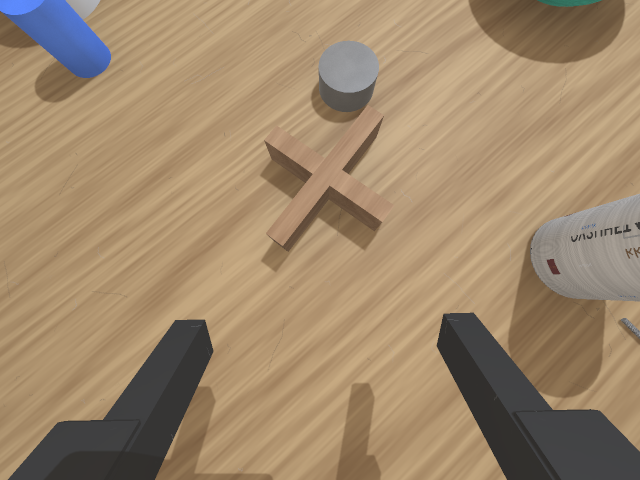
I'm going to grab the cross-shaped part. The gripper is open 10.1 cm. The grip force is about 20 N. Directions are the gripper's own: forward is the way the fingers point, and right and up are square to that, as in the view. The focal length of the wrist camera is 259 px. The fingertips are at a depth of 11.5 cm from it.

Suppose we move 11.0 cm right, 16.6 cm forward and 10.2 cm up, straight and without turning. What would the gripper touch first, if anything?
The cross-shaped part
